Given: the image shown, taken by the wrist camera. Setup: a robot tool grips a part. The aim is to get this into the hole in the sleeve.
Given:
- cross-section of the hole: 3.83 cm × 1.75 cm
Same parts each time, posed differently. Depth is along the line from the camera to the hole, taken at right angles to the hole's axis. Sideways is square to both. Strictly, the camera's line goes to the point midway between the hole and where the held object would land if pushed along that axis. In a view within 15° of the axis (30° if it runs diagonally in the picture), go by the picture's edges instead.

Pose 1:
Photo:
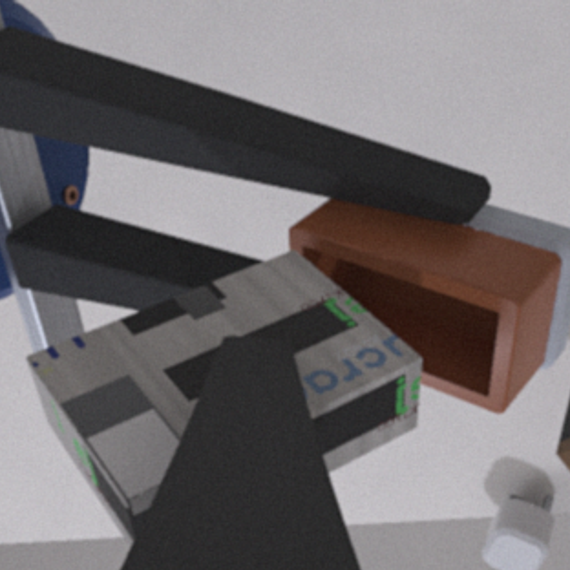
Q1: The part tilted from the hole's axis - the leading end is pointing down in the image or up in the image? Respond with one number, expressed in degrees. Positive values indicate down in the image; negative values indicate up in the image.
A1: 16
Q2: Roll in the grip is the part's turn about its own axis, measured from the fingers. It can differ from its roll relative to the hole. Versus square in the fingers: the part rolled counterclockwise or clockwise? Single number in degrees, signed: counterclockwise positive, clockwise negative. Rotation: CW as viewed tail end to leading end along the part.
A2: 4
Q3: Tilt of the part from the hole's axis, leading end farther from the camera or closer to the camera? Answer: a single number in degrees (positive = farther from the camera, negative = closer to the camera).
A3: -15
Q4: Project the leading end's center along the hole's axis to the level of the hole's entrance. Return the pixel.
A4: (383, 308)

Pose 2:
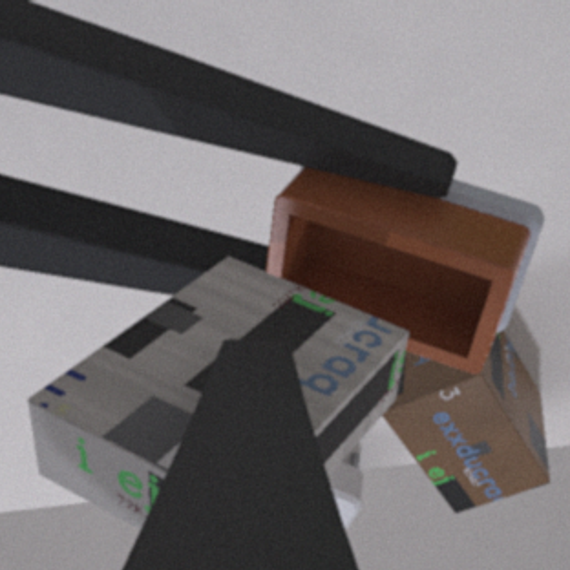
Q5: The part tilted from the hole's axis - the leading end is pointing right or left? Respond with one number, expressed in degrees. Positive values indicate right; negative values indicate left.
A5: 10
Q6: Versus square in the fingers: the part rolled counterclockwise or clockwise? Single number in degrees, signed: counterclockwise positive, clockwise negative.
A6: 2
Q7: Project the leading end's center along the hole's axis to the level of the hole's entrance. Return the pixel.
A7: (340, 285)

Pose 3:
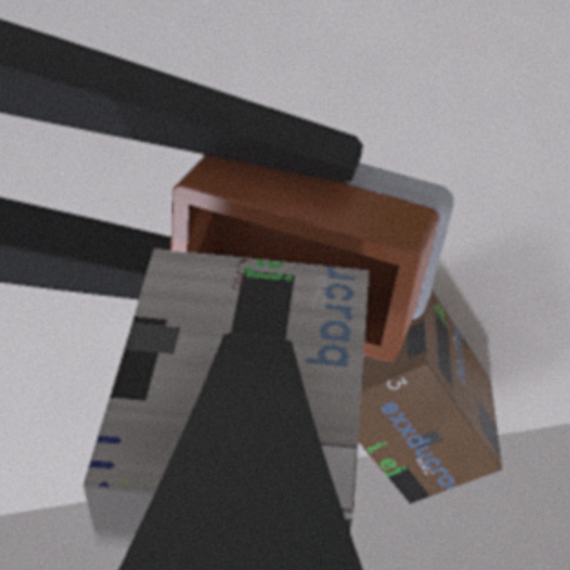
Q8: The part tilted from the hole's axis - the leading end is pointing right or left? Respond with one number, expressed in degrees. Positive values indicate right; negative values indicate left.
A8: -16
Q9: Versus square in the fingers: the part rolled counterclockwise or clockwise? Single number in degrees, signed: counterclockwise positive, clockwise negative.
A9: 4
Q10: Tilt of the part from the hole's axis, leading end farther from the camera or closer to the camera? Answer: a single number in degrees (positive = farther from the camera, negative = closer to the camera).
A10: -2
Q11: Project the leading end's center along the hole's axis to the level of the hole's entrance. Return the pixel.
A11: (276, 270)

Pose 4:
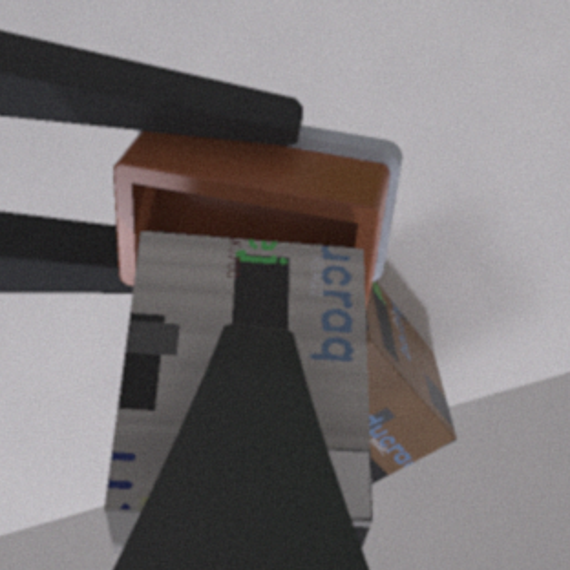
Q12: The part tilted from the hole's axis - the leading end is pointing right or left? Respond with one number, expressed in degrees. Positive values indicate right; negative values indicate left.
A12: -16
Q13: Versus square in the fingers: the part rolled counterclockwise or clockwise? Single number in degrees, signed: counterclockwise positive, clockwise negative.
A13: 2
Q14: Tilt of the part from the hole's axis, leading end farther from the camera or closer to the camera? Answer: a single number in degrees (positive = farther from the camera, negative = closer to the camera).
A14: -13
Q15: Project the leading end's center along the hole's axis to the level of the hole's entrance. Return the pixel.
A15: (259, 252)

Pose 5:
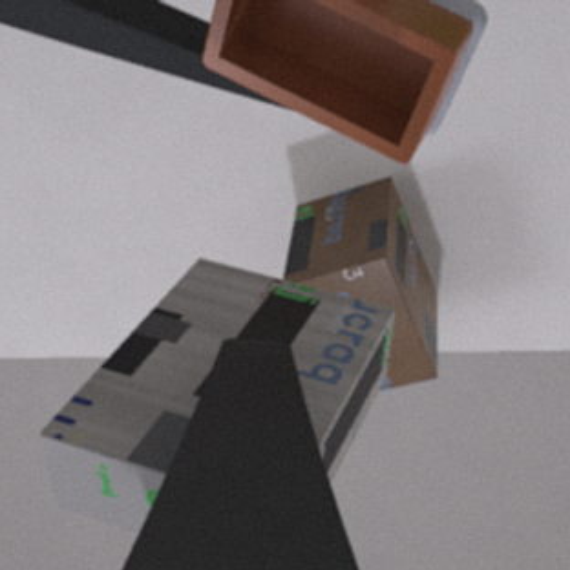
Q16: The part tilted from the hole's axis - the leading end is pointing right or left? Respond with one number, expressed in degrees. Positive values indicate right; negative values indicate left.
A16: 2
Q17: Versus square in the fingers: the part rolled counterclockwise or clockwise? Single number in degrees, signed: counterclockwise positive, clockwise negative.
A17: 5
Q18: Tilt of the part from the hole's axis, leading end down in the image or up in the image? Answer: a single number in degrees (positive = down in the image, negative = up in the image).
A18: -1
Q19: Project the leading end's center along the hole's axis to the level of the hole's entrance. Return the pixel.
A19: (357, 216)

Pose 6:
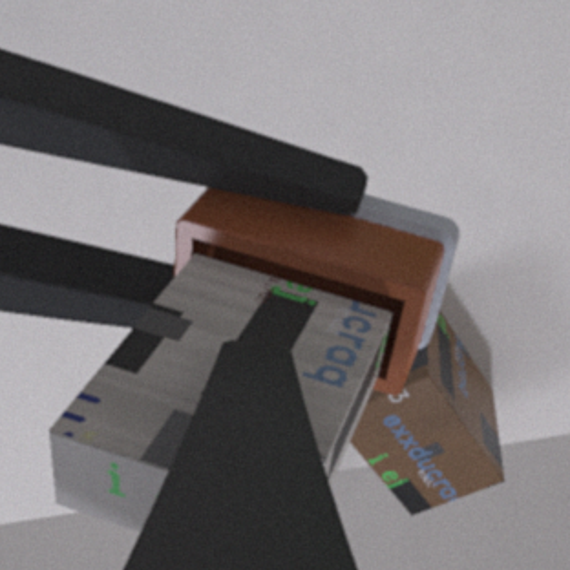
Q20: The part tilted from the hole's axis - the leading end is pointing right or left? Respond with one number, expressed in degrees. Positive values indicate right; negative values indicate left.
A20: 0
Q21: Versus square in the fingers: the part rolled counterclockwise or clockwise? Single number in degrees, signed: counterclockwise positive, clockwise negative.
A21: 0
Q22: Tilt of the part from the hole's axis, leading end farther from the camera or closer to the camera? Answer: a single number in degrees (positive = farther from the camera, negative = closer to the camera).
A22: 0
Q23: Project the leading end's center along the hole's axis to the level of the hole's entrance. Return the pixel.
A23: (291, 310)

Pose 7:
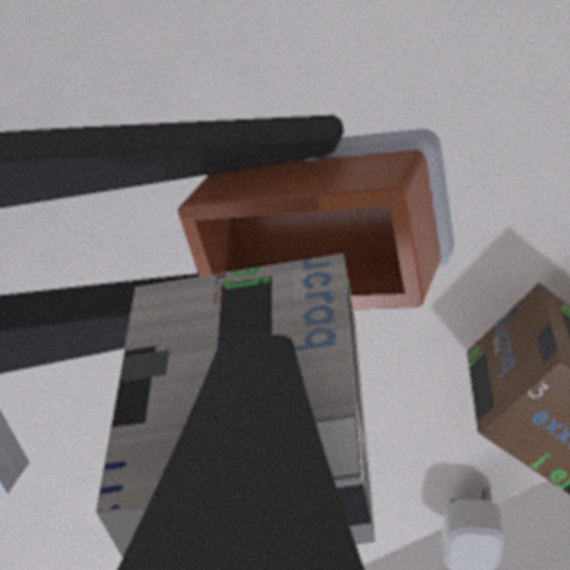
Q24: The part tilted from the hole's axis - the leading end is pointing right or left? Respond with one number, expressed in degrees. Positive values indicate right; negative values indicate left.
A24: -19
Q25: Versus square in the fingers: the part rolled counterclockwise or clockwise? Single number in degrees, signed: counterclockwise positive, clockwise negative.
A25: 18
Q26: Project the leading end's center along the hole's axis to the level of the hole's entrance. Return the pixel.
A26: (281, 254)

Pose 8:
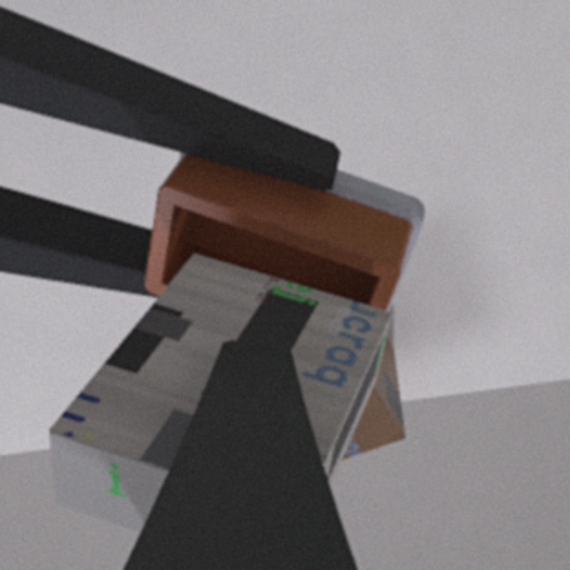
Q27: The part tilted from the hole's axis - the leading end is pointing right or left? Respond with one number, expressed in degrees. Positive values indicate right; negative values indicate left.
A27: 5
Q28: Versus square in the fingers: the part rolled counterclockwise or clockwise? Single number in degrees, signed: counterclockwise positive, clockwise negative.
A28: 0
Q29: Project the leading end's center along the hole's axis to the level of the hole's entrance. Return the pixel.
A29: (299, 287)
